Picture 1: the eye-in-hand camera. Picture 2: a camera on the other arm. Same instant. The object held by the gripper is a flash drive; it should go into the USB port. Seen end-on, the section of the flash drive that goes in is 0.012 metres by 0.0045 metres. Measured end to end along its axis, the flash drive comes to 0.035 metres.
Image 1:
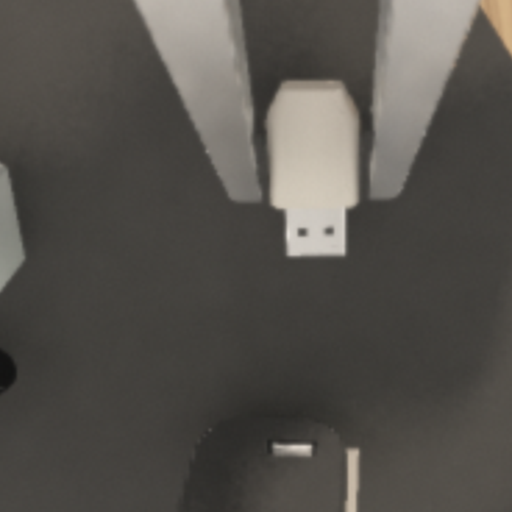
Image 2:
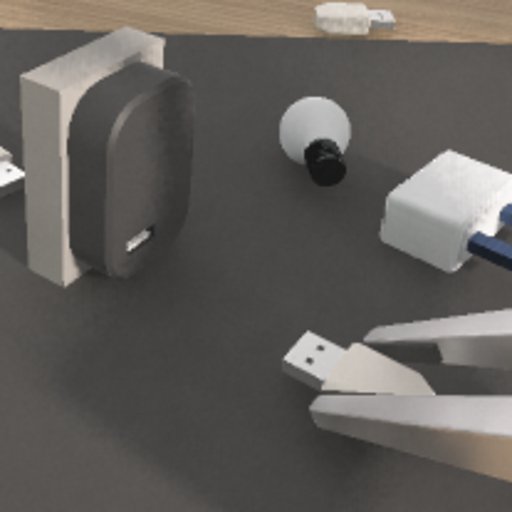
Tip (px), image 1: (316, 250)
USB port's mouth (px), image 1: (291, 447)
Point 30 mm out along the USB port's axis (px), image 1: (285, 352)
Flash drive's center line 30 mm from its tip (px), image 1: (312, 111)
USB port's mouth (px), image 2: (140, 240)
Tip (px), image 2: (294, 350)
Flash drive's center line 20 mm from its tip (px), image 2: (367, 388)
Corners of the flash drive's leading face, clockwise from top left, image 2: (307, 329), (305, 342), (280, 371), (282, 358)
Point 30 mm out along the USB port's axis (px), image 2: (230, 283)
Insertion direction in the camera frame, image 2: [-0.79, -0.35, 0.51]
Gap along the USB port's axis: 54 mm
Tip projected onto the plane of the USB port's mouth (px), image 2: (125, 265)
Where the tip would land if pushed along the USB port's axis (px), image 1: (320, 434)

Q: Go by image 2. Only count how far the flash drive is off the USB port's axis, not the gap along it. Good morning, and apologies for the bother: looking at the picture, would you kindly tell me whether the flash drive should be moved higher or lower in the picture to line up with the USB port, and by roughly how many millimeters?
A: Higher, by 8 mm

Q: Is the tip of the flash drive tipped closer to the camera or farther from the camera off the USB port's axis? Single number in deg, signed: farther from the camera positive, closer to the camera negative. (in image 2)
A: -1

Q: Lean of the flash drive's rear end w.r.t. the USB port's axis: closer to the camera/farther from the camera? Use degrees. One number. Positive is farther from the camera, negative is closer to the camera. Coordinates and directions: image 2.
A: 1

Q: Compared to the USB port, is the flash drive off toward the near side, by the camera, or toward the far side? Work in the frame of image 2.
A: Toward the near side, 2 mm.

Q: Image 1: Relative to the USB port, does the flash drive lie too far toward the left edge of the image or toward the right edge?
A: It lies too far toward the right edge.
